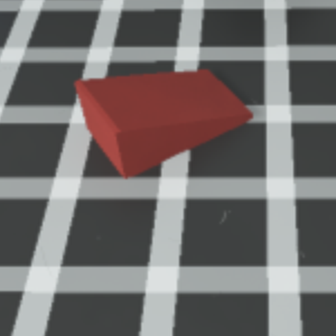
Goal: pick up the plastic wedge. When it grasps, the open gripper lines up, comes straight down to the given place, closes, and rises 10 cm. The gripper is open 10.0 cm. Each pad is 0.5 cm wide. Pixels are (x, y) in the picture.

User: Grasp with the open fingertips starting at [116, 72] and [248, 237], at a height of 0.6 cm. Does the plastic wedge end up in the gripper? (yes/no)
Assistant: yes
